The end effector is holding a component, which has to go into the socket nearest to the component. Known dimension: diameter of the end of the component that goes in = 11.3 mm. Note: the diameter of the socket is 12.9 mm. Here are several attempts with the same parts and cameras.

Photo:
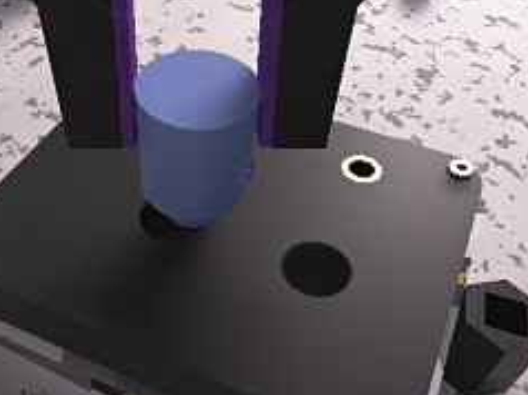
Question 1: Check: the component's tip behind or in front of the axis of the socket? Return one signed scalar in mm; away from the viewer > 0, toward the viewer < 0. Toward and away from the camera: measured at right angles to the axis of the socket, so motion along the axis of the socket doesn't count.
0
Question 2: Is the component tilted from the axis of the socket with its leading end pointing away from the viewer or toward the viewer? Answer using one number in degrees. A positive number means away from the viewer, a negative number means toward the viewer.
+2

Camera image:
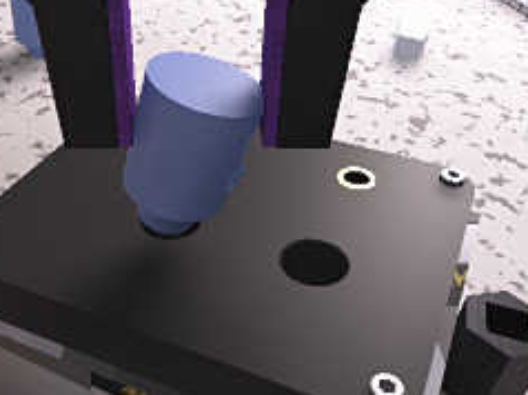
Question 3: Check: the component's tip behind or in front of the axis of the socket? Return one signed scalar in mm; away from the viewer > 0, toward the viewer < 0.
-6
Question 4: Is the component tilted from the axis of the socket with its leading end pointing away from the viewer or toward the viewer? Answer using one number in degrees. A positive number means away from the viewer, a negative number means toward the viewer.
+1

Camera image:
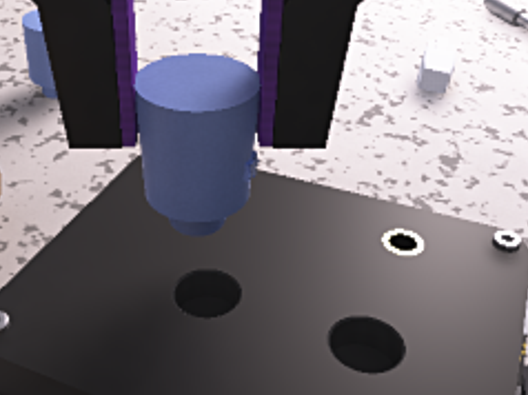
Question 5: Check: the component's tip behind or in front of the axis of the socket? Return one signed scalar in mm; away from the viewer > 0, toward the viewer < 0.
+10
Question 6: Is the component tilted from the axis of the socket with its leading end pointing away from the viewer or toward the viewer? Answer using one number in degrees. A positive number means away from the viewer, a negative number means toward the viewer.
+1

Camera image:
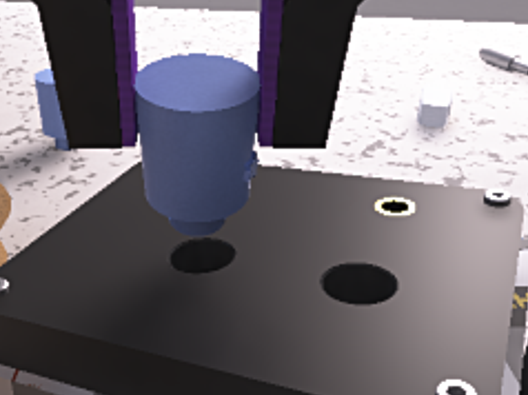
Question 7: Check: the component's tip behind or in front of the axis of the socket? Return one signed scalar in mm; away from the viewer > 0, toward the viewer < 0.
+3
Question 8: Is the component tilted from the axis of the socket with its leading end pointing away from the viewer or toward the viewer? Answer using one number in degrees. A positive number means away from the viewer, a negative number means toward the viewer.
+11

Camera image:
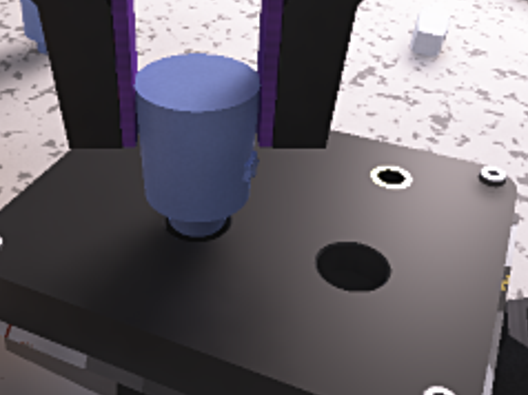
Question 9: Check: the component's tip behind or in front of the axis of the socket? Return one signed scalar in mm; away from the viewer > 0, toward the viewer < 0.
0
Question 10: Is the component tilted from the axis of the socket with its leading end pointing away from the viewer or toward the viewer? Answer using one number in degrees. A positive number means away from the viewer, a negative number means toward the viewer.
0

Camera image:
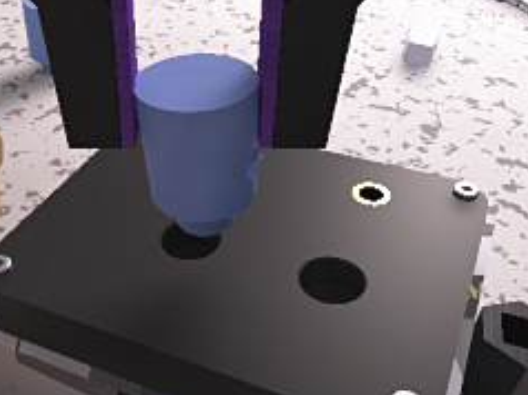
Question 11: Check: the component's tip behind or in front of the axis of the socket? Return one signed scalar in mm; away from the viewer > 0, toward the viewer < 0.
-7
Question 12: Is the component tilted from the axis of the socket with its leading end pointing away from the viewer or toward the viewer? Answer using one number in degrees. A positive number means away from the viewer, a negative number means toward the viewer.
0
